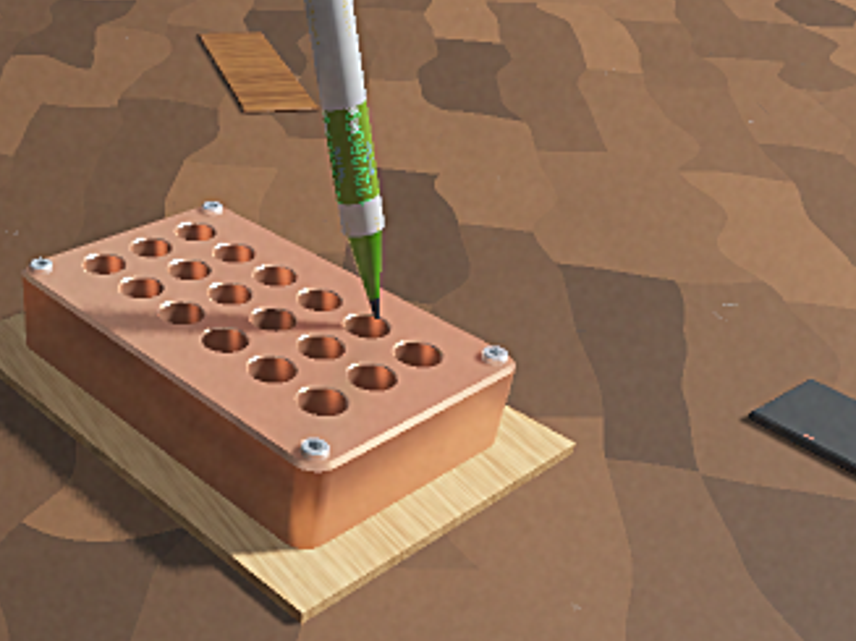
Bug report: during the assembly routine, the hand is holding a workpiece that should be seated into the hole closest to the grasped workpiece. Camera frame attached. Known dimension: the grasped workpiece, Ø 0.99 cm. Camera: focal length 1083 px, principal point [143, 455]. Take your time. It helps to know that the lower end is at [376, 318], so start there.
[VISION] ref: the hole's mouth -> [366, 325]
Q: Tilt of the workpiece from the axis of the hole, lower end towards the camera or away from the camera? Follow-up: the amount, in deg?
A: Towards, 4°
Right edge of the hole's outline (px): [389, 328]
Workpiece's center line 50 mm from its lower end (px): [346, 119]
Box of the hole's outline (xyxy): [343, 314, 389, 337]
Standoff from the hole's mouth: 2.3 mm
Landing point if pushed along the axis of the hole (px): [375, 326]
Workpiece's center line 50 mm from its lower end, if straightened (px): [410, 121]
